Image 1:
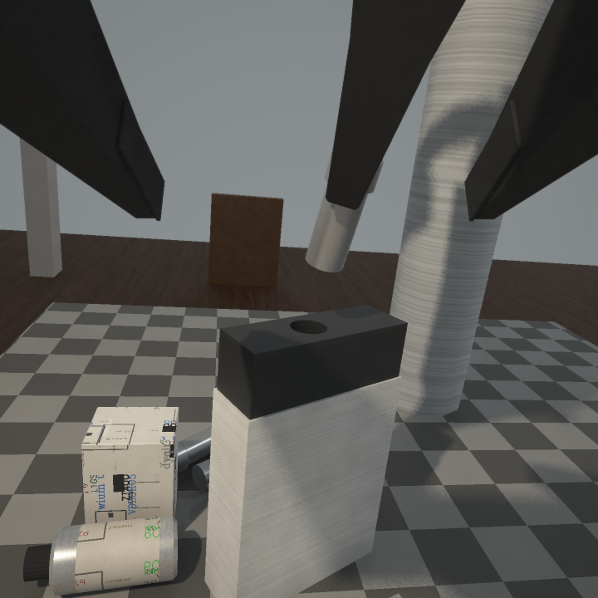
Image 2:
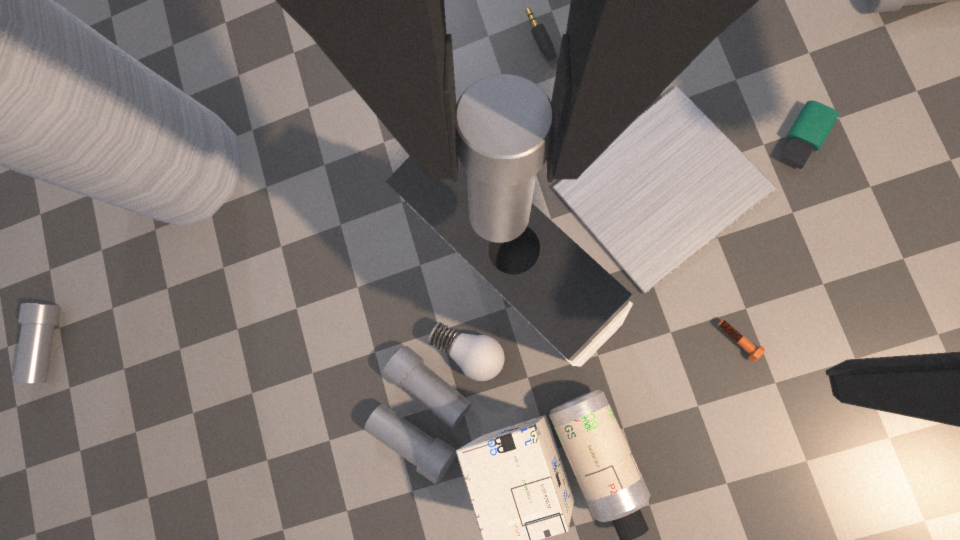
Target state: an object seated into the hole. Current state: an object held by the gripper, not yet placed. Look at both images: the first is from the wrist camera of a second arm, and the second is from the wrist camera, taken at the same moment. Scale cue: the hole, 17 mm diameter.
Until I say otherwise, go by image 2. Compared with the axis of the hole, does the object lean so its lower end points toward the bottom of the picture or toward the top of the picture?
Down
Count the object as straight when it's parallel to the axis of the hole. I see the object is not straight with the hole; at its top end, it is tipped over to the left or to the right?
It is tipped to the right.
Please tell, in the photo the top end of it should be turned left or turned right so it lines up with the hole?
left
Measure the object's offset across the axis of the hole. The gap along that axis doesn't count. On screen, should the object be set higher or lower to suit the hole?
lower
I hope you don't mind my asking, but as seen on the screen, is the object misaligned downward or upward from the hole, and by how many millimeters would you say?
Upward, 3.7 mm
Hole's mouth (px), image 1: [308, 326]
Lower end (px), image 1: [324, 262]
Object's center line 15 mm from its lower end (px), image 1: [334, 230]
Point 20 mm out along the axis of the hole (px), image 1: [313, 284]
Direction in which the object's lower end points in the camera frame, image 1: [-0.25, 0.84, 0.49]
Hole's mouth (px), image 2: [513, 248]
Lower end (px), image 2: [499, 214]
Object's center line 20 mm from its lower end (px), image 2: [501, 179]
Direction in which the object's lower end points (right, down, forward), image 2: [0.00, 0.33, 0.94]
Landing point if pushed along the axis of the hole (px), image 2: [514, 237]
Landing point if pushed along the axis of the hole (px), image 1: [316, 328]
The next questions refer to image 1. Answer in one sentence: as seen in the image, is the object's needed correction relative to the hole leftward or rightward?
Its needed correction is leftward.
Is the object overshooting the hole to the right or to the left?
right
